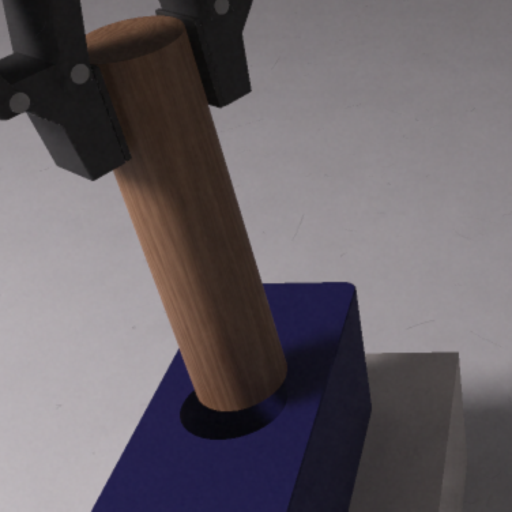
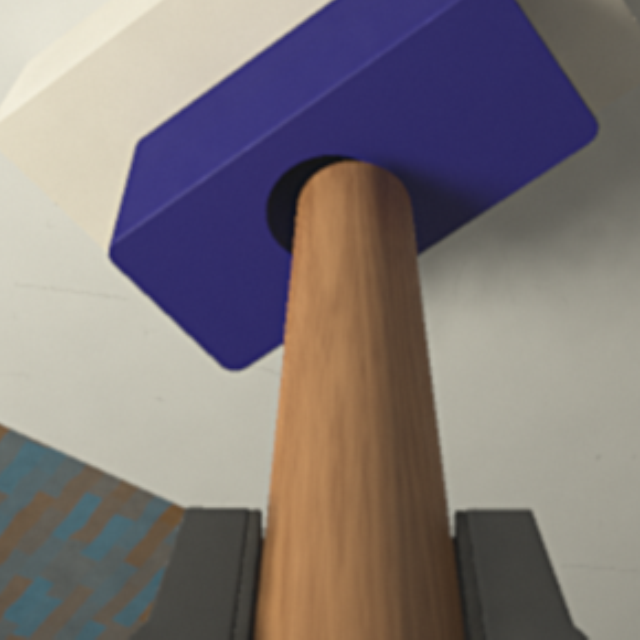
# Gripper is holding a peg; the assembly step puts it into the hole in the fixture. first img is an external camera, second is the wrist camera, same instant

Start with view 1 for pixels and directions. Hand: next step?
Tilt the peg's tail end 5° right and 4° away from the camera, pivoting on its tip. Shift the peg 3.7 mm left and 5.2 mm towards the camera. Then slide it straight in.

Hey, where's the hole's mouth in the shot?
(234, 403)

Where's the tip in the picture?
(241, 377)

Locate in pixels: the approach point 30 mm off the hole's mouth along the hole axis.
(216, 321)

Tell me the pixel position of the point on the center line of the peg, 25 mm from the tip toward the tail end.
(220, 314)

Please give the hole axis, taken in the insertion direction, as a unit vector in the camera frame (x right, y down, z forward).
[0.05, 0.89, 0.45]

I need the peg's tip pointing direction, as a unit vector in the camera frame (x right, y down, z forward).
[0.11, 0.84, 0.53]

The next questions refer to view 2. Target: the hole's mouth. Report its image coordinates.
(328, 210)

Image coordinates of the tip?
(354, 211)

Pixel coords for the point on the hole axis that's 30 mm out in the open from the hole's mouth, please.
(341, 285)

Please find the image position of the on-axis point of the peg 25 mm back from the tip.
(355, 274)

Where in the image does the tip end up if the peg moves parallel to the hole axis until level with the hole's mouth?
(352, 200)

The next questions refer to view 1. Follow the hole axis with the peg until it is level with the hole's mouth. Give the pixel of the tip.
(244, 390)
